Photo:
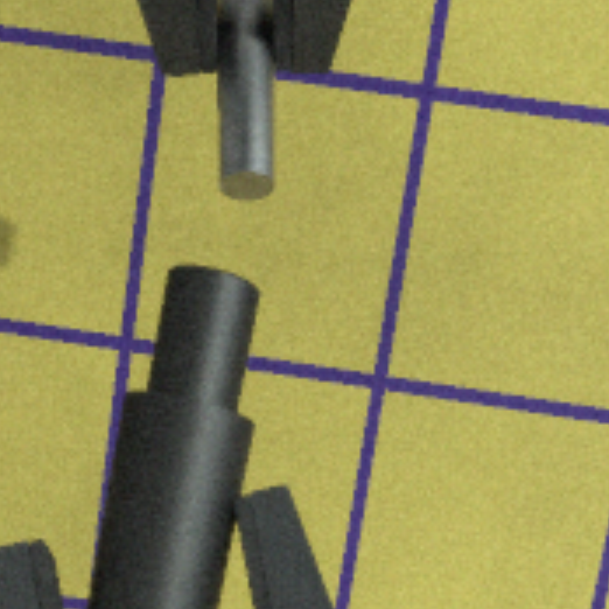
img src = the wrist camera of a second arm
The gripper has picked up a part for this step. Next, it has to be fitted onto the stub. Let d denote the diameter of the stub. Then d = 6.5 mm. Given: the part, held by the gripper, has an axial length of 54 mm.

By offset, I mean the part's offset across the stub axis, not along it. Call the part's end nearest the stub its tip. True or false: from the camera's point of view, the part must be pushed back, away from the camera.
True

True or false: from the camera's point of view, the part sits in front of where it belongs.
True

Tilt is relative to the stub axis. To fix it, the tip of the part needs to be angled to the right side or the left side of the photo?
It needs to be angled to the left side.

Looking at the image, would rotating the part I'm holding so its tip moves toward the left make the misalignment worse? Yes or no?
No

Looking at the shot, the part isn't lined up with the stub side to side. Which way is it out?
Left

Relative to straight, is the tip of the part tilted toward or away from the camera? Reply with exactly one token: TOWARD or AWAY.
TOWARD
